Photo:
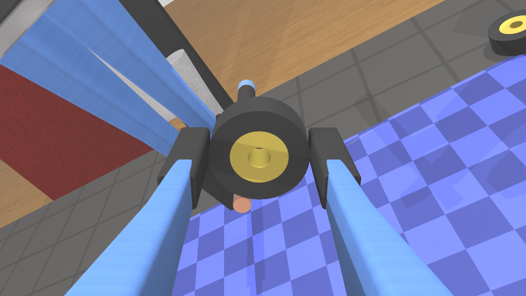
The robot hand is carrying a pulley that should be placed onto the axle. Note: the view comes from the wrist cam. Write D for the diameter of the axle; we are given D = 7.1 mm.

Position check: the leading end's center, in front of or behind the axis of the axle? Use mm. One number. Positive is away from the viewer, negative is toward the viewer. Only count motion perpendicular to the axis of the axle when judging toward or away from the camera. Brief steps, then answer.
Leading end at (259, 139), axle at (242, 205)
Gap along the axis ≈ 0.5 mm
Pushed straight on, it lands at (259, 139)
Its miss has a component of 66.6 px toward the viewer
Scale that way ≈ 2.26 px/mm
Offset = 66.6 / 2.26 = 29.5 mm
Answer: -29.5
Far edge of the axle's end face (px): (242, 212)
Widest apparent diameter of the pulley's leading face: 94 px
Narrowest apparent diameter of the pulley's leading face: 83 px
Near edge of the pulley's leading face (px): (260, 95)
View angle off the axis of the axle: 37 degrees
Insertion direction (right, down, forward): [-0.02, -0.49, 0.87]
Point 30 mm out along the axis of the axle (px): (239, 261)
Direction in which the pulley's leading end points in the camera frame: [0.00, -0.48, 0.88]
